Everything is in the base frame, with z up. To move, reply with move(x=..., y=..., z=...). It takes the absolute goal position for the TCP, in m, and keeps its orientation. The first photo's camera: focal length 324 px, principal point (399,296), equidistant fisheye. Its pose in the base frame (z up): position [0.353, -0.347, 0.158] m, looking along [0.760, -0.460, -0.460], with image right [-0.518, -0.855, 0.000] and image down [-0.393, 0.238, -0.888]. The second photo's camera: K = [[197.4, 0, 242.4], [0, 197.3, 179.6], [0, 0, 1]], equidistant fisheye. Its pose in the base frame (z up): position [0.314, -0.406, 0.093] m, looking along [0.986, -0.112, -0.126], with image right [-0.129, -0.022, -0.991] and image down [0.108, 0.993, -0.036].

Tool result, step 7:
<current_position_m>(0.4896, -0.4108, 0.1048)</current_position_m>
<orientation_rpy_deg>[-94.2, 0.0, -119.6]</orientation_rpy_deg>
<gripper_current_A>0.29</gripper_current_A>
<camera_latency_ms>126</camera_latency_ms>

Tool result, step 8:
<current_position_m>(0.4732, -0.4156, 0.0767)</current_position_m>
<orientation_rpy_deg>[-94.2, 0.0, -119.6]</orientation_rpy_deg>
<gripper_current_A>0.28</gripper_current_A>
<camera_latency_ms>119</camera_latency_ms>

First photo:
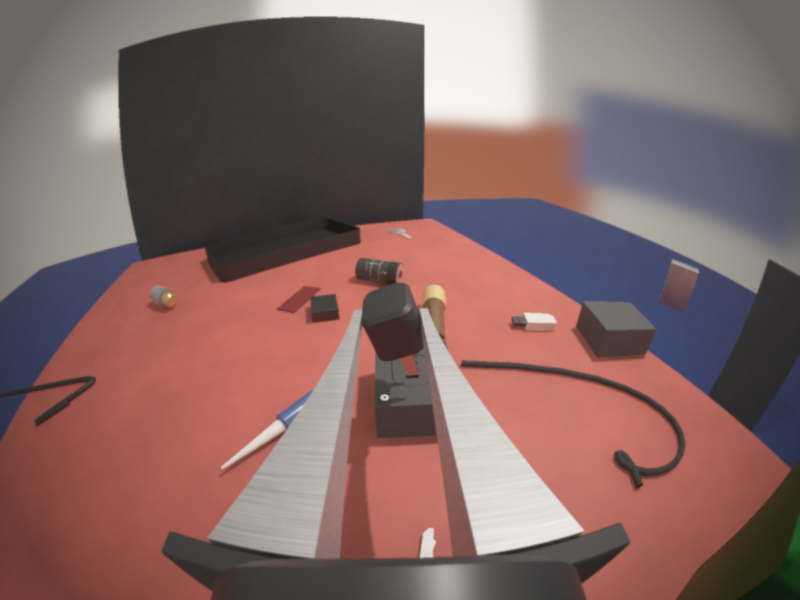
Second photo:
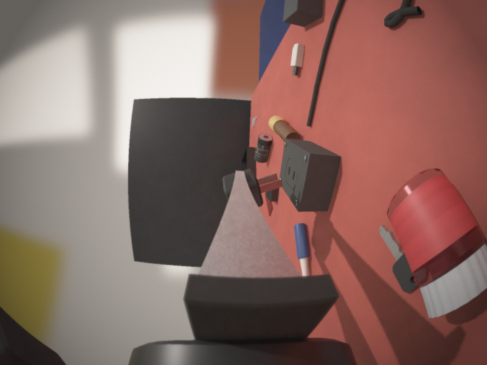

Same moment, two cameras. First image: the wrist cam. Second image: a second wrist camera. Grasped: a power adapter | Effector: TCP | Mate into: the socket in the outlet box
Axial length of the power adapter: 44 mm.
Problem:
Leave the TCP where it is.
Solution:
move(x=0.4732, y=-0.4156, z=0.0767)

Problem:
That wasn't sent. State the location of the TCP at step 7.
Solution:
(0.4896, -0.4108, 0.1048)
